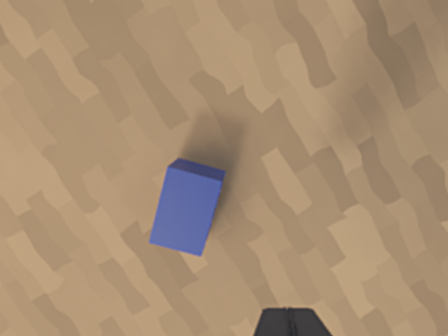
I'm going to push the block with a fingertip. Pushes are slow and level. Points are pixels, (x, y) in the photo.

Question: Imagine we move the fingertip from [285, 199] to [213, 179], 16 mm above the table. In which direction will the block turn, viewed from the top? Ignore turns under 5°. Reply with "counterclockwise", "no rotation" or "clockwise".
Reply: counterclockwise
